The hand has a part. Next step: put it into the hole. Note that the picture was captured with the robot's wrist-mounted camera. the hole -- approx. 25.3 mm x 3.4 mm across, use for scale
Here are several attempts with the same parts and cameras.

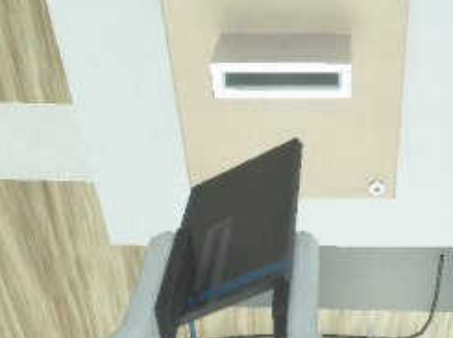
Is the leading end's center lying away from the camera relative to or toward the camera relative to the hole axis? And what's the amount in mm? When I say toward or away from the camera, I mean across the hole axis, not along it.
2.7 mm away

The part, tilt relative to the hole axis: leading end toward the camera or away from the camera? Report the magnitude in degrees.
0 deg

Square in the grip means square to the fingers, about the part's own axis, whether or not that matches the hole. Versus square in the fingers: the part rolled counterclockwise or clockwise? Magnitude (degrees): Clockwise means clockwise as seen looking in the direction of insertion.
31 deg counterclockwise

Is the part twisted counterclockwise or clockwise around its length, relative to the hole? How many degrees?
31 deg counterclockwise

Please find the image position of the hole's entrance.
[281, 81]

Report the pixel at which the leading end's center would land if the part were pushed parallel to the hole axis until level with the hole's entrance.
[260, 88]

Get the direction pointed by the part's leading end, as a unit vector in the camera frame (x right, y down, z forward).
[0.01, -0.55, 0.84]

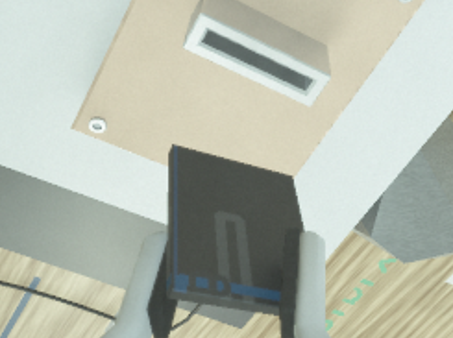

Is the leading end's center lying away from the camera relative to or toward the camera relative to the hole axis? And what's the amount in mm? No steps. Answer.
7.3 mm away

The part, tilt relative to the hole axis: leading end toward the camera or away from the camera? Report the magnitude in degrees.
1 deg toward

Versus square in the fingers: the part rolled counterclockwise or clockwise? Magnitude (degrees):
28 deg clockwise

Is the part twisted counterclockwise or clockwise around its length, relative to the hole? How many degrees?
3 deg counterclockwise

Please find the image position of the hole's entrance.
[258, 63]

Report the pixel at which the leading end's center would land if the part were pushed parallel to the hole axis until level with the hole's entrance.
[240, 90]

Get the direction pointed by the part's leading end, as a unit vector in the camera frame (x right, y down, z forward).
[-0.19, -0.57, 0.80]

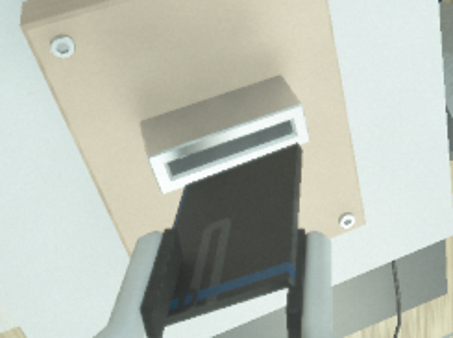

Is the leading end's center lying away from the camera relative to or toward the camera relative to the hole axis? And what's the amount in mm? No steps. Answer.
0.3 mm toward

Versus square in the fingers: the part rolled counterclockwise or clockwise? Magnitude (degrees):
25 deg counterclockwise

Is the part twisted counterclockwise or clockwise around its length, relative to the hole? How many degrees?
16 deg counterclockwise

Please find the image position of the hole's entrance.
[233, 149]

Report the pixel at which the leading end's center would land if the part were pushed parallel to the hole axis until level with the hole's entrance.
[234, 147]

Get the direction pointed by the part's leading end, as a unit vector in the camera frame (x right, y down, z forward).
[0.00, -0.54, 0.84]

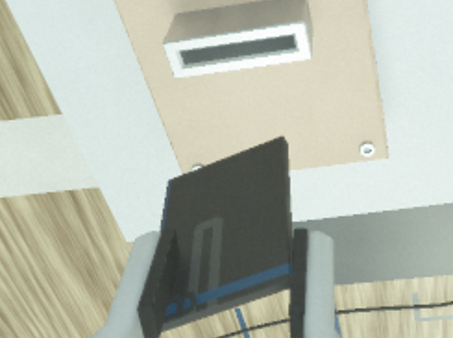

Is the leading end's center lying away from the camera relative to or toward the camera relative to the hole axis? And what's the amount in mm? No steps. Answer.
6.5 mm away

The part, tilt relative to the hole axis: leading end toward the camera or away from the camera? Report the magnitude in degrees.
1 deg toward

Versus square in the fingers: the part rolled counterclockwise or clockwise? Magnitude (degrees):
23 deg counterclockwise

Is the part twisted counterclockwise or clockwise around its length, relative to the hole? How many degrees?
14 deg counterclockwise

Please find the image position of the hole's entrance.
[237, 51]

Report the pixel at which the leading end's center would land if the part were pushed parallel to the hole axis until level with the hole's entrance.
[243, 78]

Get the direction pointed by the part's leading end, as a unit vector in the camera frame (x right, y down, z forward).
[-0.09, -0.60, 0.80]

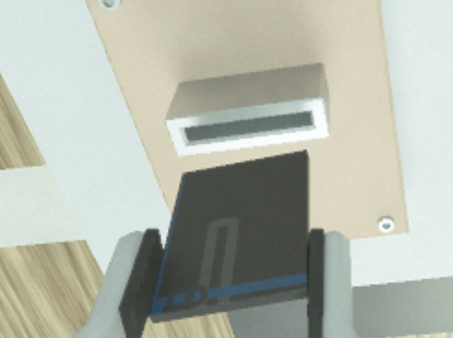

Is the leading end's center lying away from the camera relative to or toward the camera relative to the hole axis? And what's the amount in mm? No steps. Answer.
2.4 mm away

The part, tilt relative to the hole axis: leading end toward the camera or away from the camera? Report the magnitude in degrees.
1 deg toward

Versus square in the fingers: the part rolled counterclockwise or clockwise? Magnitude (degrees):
12 deg counterclockwise

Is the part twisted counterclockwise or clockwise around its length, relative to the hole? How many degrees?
3 deg counterclockwise

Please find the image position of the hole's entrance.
[247, 128]

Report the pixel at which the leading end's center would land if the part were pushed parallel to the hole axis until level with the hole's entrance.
[250, 139]

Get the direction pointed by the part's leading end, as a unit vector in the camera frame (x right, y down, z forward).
[-0.03, -0.56, 0.83]

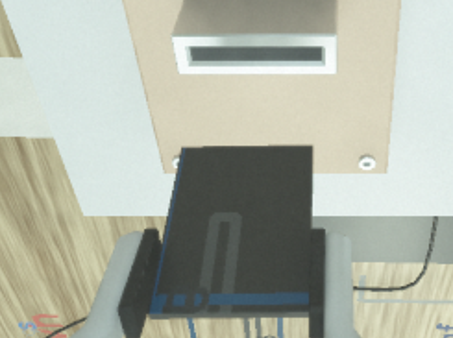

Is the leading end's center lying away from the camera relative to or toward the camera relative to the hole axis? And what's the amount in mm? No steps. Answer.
9.7 mm away

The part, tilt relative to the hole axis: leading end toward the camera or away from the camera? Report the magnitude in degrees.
6 deg toward

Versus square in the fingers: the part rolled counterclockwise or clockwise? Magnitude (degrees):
1 deg counterclockwise

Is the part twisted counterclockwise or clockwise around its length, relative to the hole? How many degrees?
1 deg counterclockwise

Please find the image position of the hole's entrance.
[255, 56]

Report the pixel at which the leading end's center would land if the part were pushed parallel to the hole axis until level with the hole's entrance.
[255, 95]

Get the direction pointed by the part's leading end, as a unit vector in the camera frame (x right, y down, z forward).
[0.00, -0.72, 0.70]

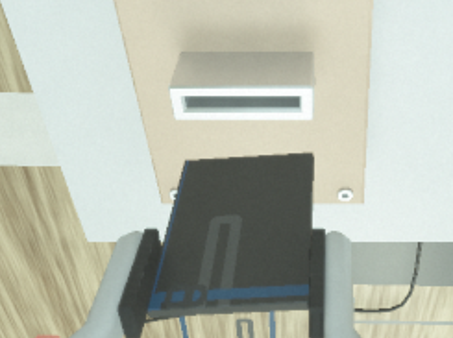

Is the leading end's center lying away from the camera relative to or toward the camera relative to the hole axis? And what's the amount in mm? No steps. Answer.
6.2 mm toward

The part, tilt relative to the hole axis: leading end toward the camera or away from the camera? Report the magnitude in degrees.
0 deg

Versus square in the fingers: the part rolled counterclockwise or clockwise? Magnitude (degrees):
5 deg counterclockwise

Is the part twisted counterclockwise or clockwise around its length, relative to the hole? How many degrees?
5 deg counterclockwise

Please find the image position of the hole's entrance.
[242, 104]

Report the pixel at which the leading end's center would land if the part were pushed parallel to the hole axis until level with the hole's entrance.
[260, 84]

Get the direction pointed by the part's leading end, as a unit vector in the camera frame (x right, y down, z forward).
[0.00, -0.61, 0.79]
